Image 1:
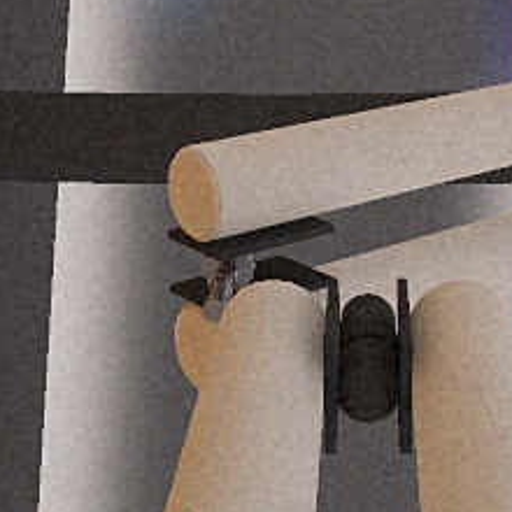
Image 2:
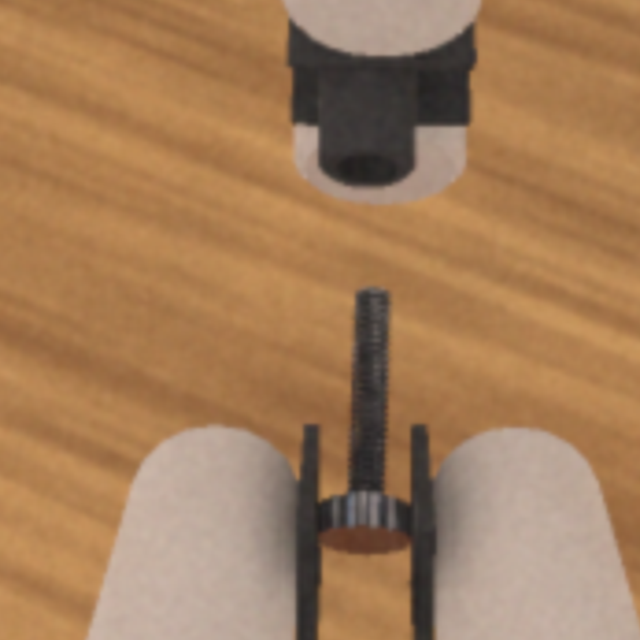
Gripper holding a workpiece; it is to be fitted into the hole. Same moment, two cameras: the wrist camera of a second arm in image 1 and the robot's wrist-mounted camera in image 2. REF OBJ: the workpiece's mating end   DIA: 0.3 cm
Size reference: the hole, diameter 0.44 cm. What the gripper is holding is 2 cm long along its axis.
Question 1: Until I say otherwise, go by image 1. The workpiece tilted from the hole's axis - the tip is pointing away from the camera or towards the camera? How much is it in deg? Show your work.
Tip at (214, 312)
10 mm back along its center line: (222, 286)
If it were straight, that would be at (222, 284)
The difference has a component of 1.5 px away from the camera
At about 6.99 px/mm, that's 1.5 / 6.99 = 0.2 mm
Its rear end leans asin(0.2 / 10) = 1° that way, so its tip points towards the camera
So: Towards, 1°
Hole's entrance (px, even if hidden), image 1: (367, 318)
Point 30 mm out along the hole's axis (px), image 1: (367, 243)
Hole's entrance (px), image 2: (366, 168)
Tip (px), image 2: (373, 293)
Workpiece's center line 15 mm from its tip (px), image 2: (366, 478)
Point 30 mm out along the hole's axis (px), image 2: (361, 590)
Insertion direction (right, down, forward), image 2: [0.02, -0.89, 0.46]
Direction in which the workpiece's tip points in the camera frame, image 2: [0.04, -0.89, 0.46]
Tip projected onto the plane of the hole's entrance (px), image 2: (373, 284)
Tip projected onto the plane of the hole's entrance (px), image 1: (213, 314)

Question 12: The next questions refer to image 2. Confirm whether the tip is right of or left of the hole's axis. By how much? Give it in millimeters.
Right, 0.6 mm

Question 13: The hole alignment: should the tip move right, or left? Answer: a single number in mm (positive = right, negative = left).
-0.6
